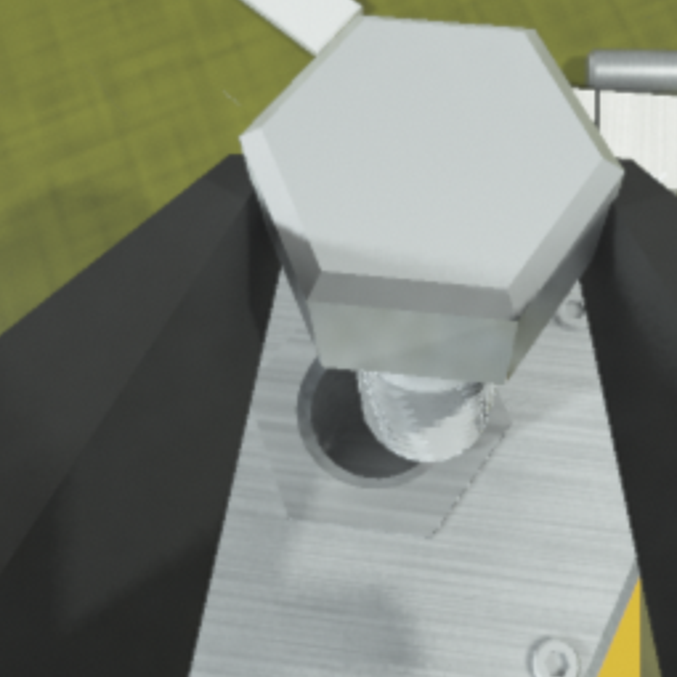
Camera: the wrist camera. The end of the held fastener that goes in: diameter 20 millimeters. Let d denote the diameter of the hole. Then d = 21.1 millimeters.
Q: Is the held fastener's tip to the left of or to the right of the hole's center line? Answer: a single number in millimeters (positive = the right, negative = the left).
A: 7.7
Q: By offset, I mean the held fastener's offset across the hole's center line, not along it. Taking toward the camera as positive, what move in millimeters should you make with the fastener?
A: -0.9 mm
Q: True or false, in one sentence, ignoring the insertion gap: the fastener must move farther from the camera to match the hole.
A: True, it must move farther from the camera.
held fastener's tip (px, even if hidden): [427, 397]
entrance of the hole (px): [377, 405]
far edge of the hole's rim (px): [374, 340]
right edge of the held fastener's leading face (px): [487, 393]
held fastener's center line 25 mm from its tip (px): [428, 337]
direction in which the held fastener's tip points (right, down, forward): [0.00, 0.55, 0.84]
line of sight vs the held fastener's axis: 18°
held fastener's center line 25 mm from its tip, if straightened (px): [428, 337]
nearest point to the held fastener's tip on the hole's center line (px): [376, 395]
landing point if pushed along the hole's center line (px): [427, 407]
